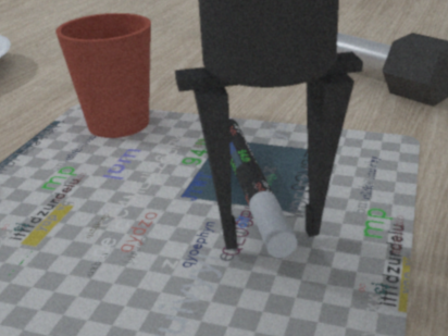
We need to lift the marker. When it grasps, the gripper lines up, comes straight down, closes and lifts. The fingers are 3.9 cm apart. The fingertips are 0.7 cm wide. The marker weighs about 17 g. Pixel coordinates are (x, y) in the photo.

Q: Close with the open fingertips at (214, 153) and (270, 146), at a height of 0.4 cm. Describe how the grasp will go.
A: It's held firmly, and lifts cleanly.
